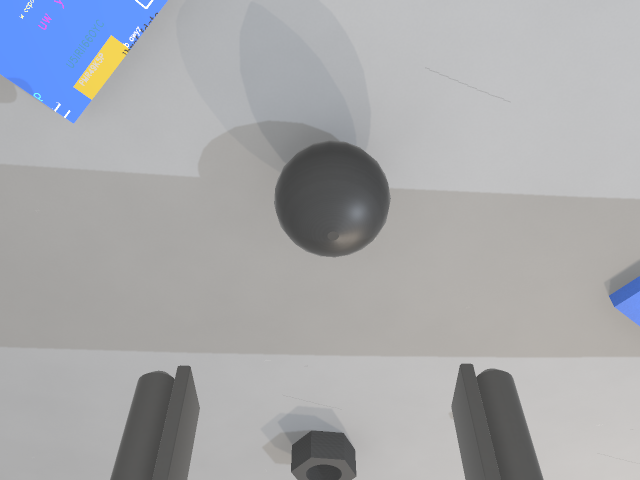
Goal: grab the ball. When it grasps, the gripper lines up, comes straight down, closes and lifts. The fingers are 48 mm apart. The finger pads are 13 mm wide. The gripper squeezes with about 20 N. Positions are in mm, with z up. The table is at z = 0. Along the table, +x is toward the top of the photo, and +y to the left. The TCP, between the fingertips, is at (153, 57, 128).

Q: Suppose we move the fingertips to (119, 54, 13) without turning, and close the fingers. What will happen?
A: It's held firmly, and lifts cleanly.

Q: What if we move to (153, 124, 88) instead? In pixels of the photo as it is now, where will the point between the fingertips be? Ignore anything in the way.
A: (41, 244)
